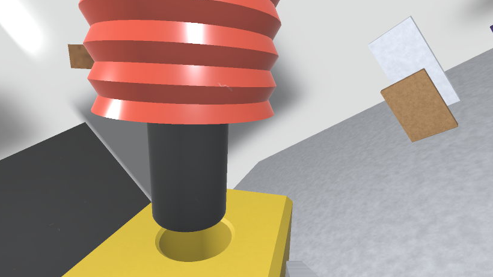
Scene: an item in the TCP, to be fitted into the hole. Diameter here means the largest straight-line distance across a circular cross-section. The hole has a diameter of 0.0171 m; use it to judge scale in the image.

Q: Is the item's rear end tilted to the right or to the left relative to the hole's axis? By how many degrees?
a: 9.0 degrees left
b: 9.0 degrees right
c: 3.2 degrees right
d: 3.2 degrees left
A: c

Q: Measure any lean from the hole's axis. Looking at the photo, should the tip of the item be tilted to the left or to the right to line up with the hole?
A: To the right.

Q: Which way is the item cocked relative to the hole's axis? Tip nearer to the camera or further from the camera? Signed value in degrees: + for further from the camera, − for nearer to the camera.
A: -1.5

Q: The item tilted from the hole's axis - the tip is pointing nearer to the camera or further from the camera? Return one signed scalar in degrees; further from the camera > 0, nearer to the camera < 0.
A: -1.5

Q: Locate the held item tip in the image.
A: [190, 212]

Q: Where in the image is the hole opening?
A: [196, 234]

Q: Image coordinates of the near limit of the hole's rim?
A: [198, 258]

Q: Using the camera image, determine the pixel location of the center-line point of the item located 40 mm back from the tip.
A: [187, 20]

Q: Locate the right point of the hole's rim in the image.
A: [231, 229]

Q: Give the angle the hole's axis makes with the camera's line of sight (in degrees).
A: 54.7 degrees

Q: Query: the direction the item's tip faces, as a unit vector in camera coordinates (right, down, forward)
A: [-0.05, 0.96, 0.29]

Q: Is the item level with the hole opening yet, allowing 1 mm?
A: No

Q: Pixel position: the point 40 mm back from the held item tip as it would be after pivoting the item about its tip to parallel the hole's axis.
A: [174, 18]

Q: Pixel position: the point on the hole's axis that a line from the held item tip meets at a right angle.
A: [194, 211]

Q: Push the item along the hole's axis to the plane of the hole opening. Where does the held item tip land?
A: [191, 235]
